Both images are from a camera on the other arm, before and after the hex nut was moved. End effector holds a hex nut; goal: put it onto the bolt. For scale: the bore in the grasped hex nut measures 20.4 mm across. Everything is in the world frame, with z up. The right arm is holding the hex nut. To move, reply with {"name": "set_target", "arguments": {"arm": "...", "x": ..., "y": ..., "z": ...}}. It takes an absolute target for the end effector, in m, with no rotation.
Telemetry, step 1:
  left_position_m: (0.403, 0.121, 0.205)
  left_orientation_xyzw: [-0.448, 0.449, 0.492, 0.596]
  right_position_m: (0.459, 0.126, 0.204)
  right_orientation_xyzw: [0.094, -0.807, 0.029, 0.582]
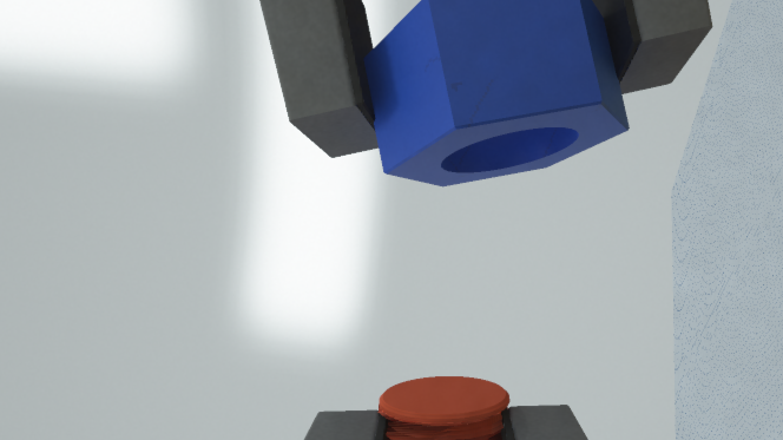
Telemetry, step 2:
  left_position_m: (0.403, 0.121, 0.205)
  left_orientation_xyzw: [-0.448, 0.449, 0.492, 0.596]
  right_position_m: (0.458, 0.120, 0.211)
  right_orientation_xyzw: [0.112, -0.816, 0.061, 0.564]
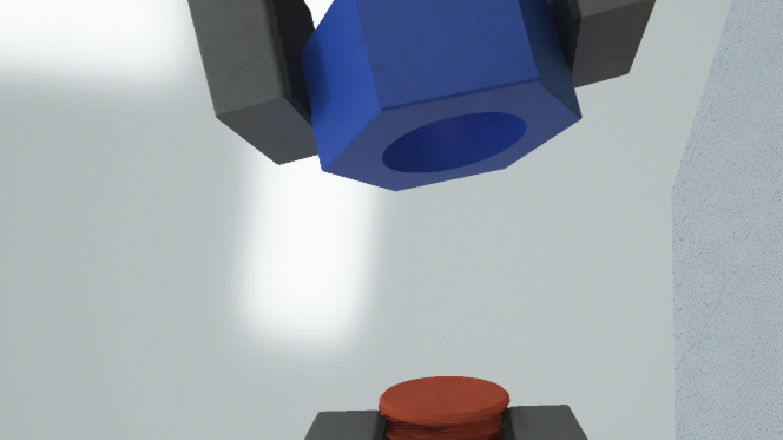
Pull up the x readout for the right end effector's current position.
0.458
